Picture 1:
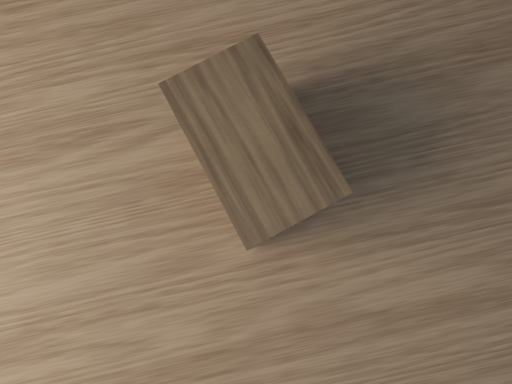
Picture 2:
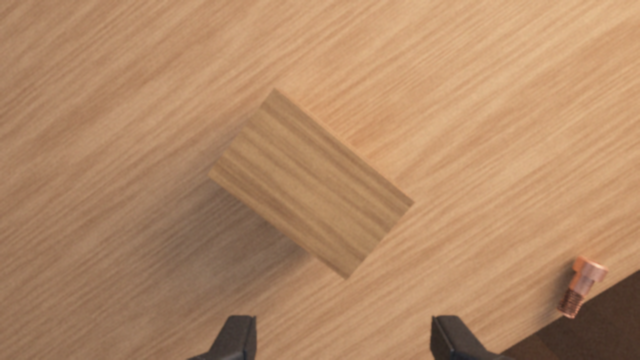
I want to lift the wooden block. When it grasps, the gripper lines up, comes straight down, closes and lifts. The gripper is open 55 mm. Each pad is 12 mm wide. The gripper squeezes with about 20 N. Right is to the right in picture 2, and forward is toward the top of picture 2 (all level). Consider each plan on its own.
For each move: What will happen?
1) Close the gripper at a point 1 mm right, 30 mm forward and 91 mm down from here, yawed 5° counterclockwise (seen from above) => A finger hits the wooden block on the way in.
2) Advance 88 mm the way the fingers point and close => It slips out as the fingers close.
